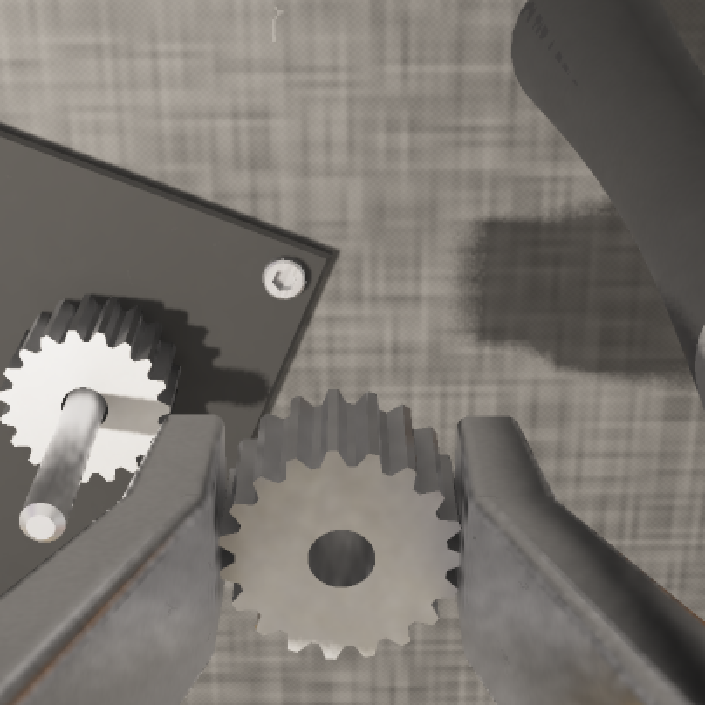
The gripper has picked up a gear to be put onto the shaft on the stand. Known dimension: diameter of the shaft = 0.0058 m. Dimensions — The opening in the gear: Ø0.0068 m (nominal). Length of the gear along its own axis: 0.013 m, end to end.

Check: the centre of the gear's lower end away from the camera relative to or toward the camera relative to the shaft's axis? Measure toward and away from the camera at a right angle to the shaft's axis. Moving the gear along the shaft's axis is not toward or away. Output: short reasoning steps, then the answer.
Leading end at [341, 490], shaft at [40, 527]
Gap along the axis ≈ 15.9 mm
Pushed straight on, it lands at [342, 421]
Its miss has a component of 161.0 px toward the camera
Scale that way ≈ 7.12 px/mm
Offset = 161.0 / 7.12 = 22.6 mm
Final answer: Toward

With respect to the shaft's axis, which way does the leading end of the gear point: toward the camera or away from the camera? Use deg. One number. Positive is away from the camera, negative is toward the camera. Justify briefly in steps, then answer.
If it were straight, the gear would be seen about 31° from end-on
It's seen about 31° from end-on
Its tail end leans 31 - 31 = 0°
Final answer: 0

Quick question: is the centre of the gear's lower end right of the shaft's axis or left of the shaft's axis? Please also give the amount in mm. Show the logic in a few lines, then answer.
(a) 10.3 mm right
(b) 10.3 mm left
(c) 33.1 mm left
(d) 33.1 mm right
Leading end at [341, 490], shaft at [40, 527]
Gap along the axis ≈ 15.9 mm
Pushed straight on, it lands at [342, 421]
Its miss has a component of 274.1 px right
Scale that way ≈ 8.27 px/mm
Offset = 274.1 / 8.27 = 33.1 mm
Final answer: d
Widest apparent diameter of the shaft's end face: 29 px
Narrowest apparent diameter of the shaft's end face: 24 px
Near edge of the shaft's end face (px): [42, 515]
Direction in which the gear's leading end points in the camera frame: [-0.01, -0.41, 0.91]
